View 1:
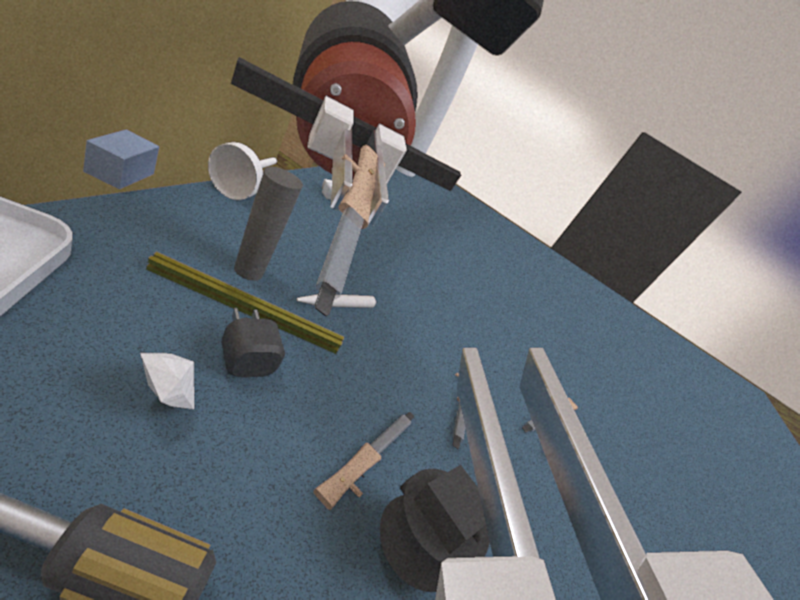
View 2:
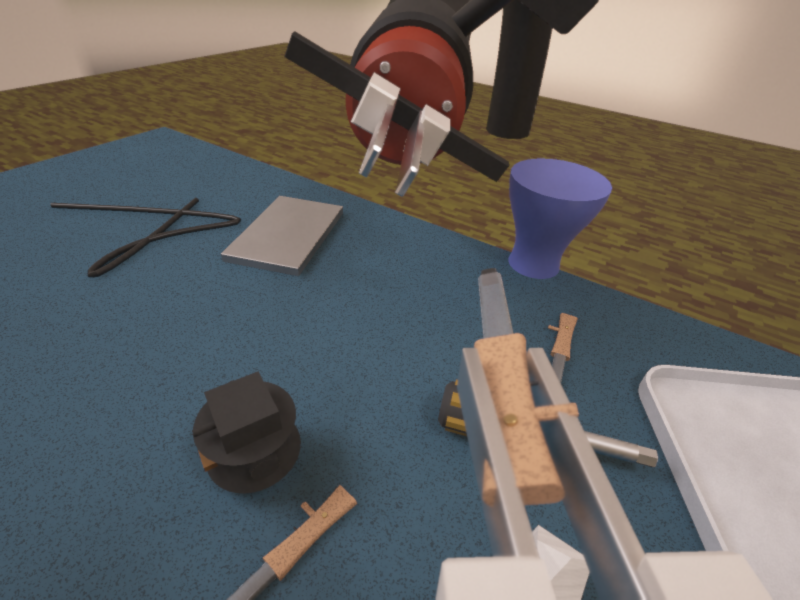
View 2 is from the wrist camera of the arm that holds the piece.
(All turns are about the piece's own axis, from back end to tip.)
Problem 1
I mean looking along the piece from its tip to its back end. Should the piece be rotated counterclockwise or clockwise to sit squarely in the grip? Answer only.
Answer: Counterclockwise
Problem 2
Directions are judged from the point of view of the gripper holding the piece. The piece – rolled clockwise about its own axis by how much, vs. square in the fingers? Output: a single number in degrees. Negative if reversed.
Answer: -17.2
